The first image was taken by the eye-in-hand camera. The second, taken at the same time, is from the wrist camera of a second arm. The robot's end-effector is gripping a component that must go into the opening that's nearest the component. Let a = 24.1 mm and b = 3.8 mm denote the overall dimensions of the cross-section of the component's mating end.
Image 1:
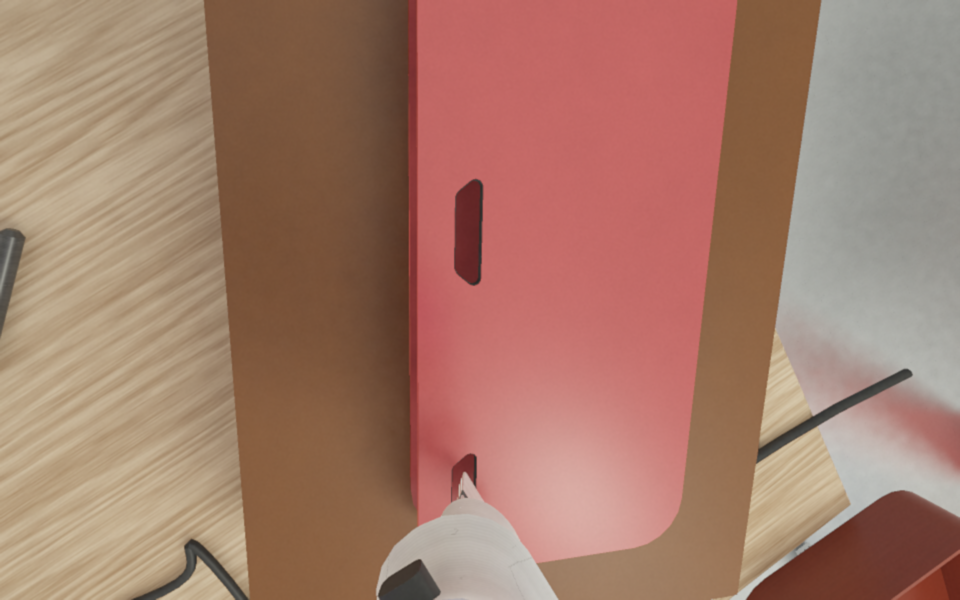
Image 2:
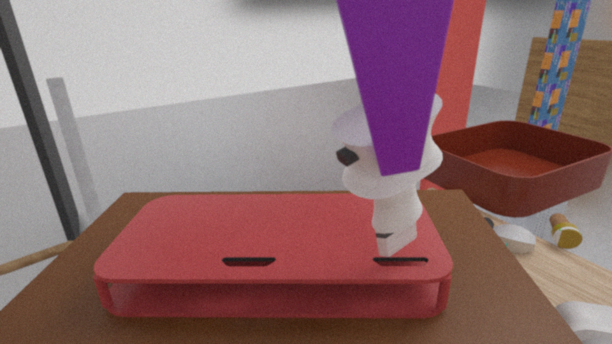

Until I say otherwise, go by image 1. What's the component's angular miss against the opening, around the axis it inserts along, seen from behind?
32 degrees counterclockwise
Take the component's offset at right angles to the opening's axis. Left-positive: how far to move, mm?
3.5 mm
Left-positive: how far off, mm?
-3.5 mm
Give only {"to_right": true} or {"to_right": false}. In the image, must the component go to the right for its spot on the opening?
{"to_right": false}
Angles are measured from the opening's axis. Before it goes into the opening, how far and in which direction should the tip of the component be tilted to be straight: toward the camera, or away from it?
15° toward the camera
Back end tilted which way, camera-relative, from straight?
Toward the camera.
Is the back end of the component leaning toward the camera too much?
Yes
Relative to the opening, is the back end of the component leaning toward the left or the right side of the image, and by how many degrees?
Toward the left side, 9 degrees
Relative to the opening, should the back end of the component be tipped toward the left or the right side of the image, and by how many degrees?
Toward the right side, 9 degrees
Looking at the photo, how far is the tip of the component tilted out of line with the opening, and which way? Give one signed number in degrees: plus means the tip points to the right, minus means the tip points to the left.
9°
